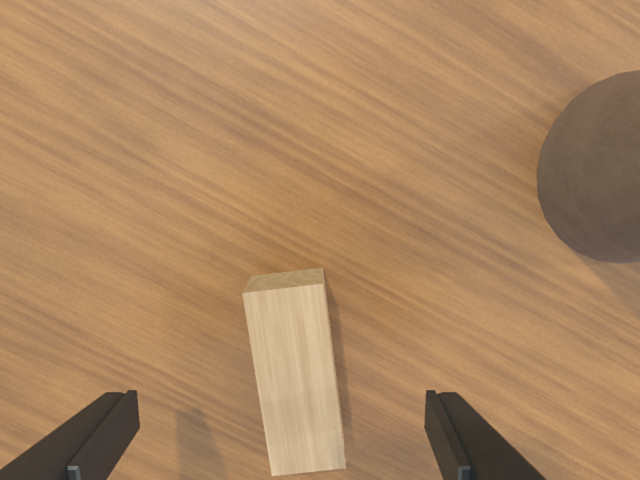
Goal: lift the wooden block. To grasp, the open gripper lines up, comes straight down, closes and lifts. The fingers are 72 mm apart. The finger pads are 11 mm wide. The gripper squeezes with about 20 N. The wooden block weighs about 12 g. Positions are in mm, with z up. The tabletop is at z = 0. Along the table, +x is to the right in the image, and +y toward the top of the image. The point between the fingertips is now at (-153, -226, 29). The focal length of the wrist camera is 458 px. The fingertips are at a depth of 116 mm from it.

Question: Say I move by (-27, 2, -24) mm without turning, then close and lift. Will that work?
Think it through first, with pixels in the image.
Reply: Open fingertips: (80, 356) and (317, 356)
Their height above the table: 4 mm
Way in: a finger hits the wooden block at (324, 359).
Answer: No

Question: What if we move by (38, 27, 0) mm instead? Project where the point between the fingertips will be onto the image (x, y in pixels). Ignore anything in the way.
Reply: (439, 308)
